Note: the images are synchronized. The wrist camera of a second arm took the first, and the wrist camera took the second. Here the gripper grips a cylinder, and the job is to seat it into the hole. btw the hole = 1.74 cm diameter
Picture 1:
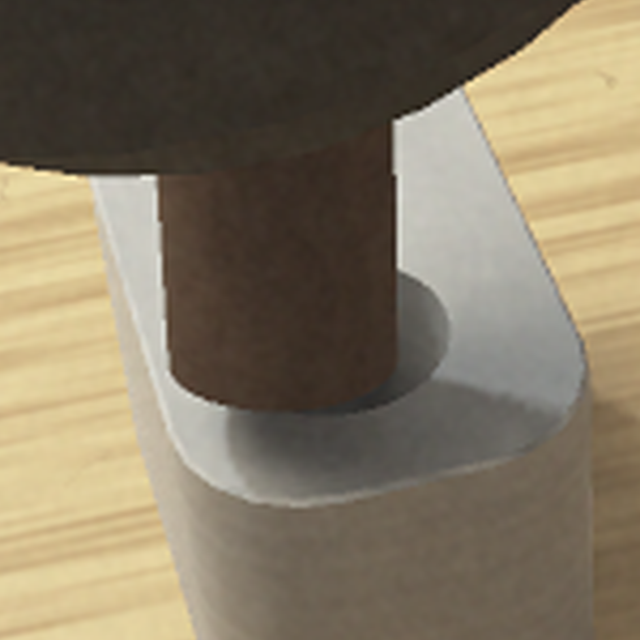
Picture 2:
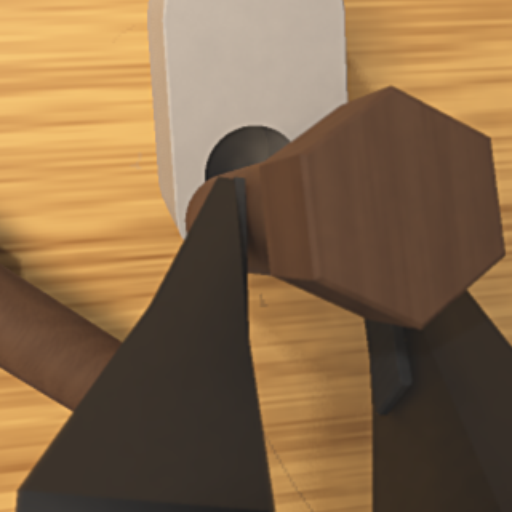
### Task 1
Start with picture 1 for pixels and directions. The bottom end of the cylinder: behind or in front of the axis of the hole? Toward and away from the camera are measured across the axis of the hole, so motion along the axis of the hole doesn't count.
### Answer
In front
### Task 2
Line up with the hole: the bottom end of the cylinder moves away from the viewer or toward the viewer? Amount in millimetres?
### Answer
Away, 7.5 mm
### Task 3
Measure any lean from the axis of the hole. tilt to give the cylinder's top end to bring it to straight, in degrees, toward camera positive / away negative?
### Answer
+16°
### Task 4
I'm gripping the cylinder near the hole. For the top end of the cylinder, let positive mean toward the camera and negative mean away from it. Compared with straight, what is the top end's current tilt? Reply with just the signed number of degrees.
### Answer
-16
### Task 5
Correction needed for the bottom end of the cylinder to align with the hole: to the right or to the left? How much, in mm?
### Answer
Right, 3.9 mm
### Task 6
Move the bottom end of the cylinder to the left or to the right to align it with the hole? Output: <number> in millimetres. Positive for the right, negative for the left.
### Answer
3.9
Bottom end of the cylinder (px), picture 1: (283, 358)
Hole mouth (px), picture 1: (334, 335)
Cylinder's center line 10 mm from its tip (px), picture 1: (278, 229)
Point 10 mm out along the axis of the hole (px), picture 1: (323, 232)
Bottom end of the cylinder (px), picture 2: (232, 222)
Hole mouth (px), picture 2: (253, 174)
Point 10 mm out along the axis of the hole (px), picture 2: (266, 185)
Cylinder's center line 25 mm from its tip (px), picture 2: (281, 217)
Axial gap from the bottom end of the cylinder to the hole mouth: 5.1 mm
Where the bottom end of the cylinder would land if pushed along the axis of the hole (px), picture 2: (227, 215)
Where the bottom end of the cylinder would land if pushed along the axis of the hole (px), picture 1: (290, 410)
